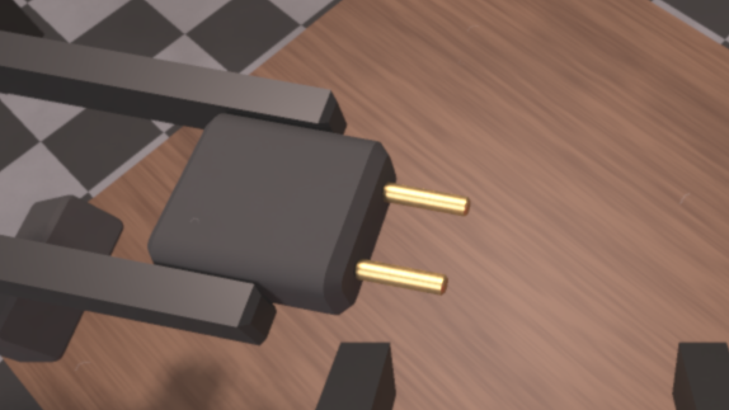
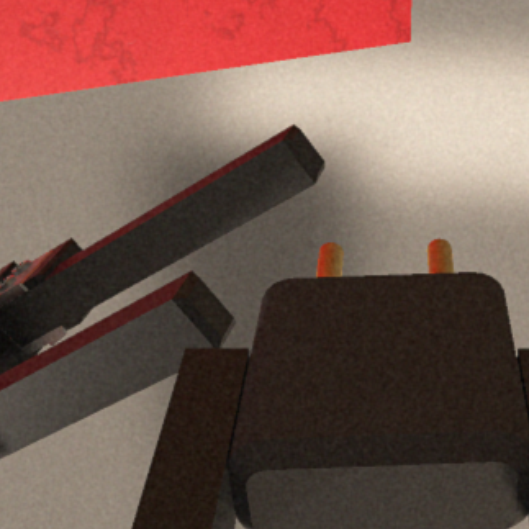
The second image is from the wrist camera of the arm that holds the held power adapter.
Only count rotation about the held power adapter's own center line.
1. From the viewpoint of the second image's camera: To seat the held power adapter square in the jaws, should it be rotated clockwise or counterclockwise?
clockwise
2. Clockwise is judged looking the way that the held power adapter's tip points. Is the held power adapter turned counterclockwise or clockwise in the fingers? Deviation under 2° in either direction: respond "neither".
counterclockwise
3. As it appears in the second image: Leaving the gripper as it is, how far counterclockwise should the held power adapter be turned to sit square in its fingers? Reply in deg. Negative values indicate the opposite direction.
-2.7
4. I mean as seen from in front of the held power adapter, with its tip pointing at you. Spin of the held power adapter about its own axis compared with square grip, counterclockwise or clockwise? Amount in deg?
clockwise, 2.7°
